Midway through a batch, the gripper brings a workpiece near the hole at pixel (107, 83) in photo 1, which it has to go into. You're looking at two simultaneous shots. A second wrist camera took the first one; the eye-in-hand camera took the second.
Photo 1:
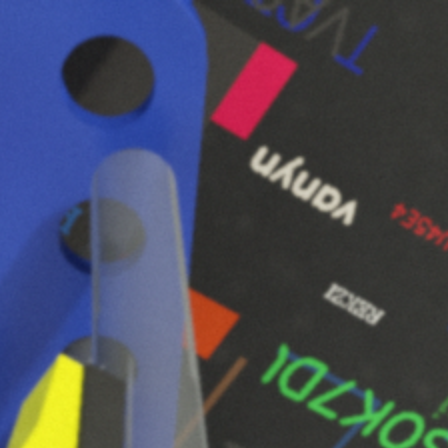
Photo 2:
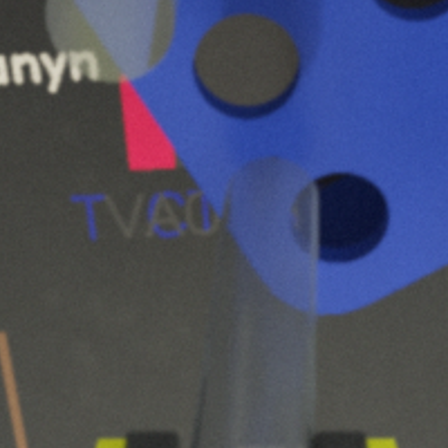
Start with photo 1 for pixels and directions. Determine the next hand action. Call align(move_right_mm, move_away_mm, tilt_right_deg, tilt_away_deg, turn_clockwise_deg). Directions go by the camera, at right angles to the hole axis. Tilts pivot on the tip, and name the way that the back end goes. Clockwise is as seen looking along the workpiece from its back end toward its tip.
align(-5.9, -15.2, -2, -1, 0)
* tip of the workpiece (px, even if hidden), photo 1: (133, 185)
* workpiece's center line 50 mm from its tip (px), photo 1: (142, 330)
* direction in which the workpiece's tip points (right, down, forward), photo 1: [-0.04, -0.65, 0.76]
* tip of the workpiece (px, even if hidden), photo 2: (271, 198)
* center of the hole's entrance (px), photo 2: (339, 218)
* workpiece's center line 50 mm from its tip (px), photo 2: (259, 354)
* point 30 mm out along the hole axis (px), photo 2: (348, 301)
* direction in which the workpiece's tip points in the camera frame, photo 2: [0.05, -0.63, 0.77]
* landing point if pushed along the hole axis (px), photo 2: (270, 168)
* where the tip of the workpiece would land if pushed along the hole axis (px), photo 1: (134, 159)
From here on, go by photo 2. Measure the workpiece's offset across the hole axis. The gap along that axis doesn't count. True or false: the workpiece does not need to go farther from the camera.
False
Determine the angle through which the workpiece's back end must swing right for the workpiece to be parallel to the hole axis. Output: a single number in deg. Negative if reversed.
3
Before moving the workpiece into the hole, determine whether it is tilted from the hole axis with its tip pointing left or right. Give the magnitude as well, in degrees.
right, 3°
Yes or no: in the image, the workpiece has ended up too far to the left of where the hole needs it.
Yes
